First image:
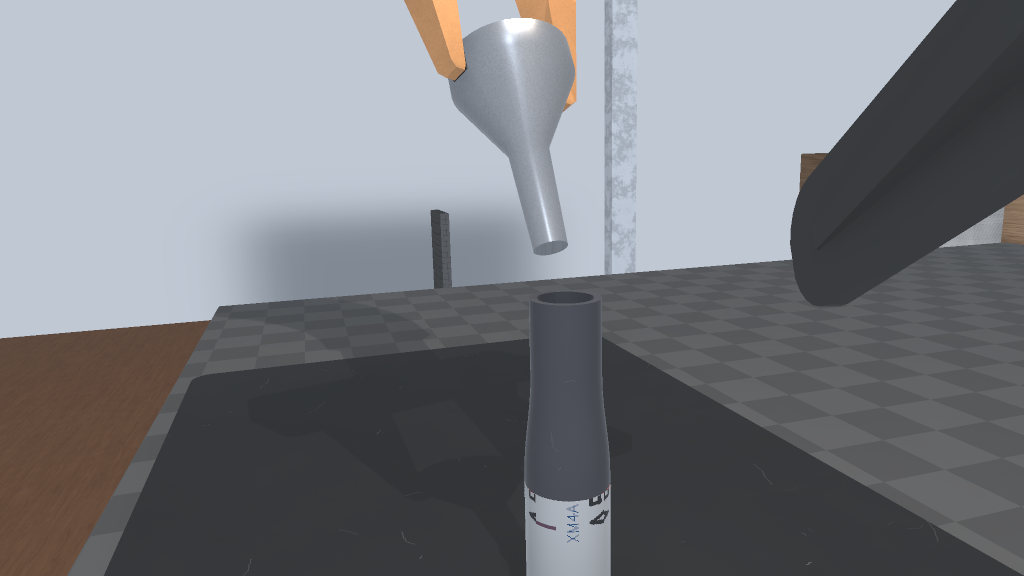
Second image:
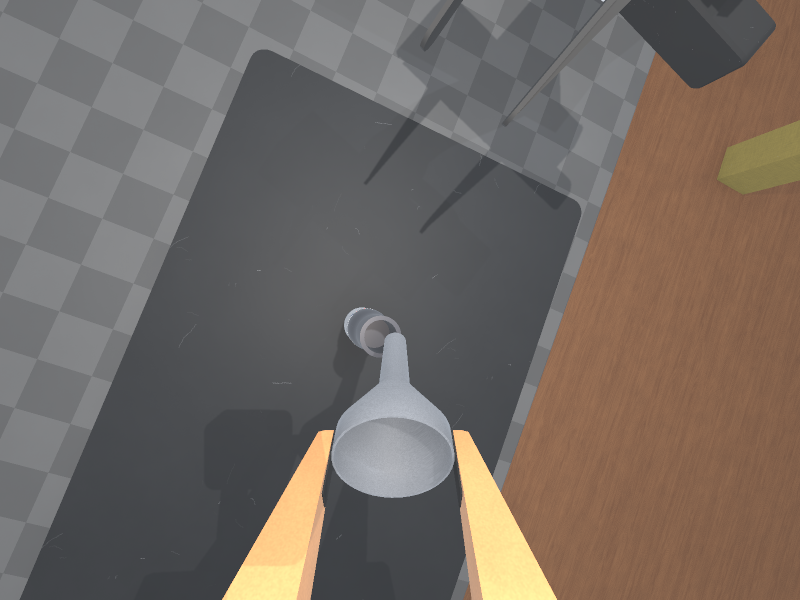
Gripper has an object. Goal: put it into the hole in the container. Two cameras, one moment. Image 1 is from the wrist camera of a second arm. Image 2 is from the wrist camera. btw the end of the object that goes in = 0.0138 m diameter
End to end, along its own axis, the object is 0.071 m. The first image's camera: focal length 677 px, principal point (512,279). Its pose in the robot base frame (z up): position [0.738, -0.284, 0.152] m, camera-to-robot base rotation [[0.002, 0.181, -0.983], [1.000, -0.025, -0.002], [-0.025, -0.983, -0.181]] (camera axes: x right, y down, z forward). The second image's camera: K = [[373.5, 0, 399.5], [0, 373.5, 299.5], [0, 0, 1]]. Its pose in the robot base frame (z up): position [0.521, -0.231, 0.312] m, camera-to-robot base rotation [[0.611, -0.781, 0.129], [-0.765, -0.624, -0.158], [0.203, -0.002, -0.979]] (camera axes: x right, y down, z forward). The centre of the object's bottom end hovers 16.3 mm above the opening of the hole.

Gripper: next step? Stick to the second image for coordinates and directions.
Swing the object's tail end 10.2° right and 29.3° up in the image, pivoting on its tip. Move the object 5.0 mm left. Then guide it straight in.
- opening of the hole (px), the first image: (565,297)
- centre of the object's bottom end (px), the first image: (550,248)
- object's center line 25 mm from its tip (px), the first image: (534,178)
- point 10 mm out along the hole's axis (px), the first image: (564,266)
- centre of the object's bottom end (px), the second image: (395,341)
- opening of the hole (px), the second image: (380,336)
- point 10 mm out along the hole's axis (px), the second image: (383,338)
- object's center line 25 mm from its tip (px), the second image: (394,373)
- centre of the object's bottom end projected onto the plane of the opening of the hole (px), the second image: (389,338)
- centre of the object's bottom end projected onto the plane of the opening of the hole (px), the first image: (551,299)
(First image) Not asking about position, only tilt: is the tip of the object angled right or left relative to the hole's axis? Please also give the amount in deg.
11.5° right
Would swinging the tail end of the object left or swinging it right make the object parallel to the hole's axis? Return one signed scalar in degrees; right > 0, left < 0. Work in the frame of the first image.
11.5
